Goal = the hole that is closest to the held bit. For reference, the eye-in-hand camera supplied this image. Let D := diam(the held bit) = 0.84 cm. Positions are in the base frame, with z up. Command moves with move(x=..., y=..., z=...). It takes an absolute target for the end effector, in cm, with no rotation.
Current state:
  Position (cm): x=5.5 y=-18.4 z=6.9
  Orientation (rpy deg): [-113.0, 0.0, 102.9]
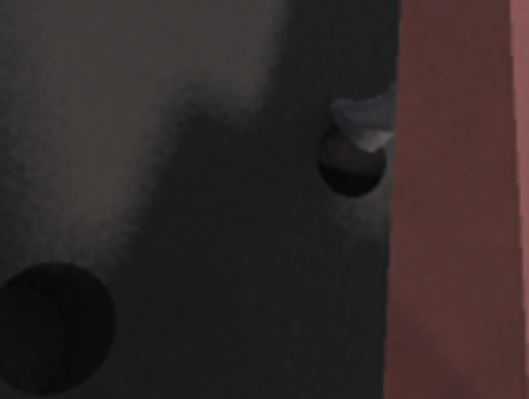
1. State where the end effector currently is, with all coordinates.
x=5.5 y=-18.4 z=6.9

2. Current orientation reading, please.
[-113.0, 0.0, 102.9]
